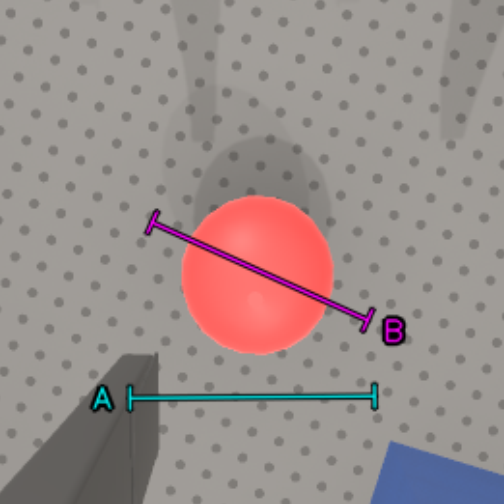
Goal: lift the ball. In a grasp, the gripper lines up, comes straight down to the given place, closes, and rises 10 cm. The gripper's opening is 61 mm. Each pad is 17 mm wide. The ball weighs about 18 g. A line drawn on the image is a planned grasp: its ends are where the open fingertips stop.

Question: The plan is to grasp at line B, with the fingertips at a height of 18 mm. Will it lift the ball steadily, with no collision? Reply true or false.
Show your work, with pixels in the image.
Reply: Open fingertips: (152, 222) and (367, 320)
Way in: clear.
The fingers overlap it by 20 mm from their tips.
Width at the pads: 38 mm
Once gripped, the pads press on it head-on.
Weight: about 18 g
Center of mass: (257, 272), 1 mm horizontally from the middle of where it's gripped
The pads can hold that.
Answer: true
